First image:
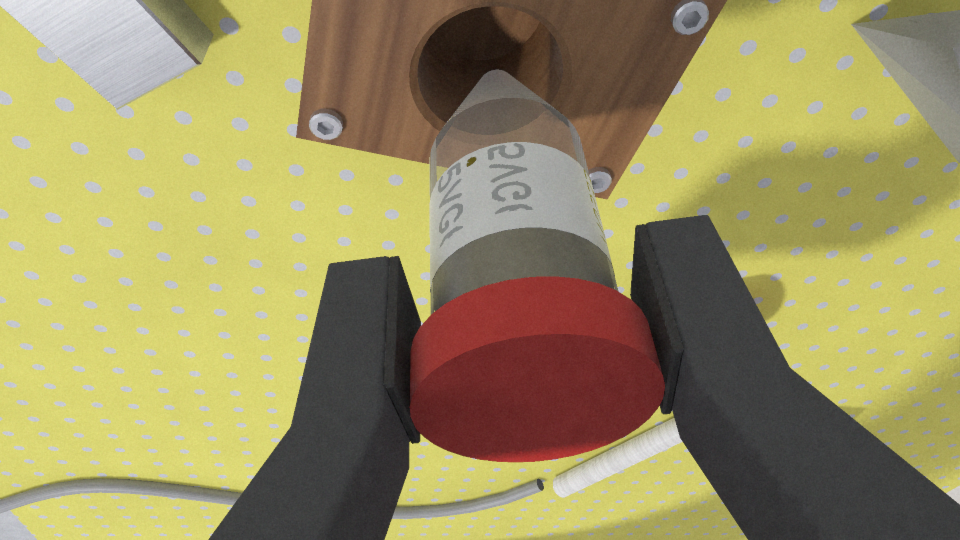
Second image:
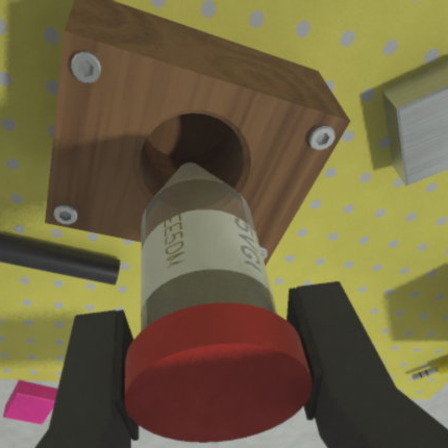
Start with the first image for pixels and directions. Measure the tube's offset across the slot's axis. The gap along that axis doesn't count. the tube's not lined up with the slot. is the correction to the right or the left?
to the left
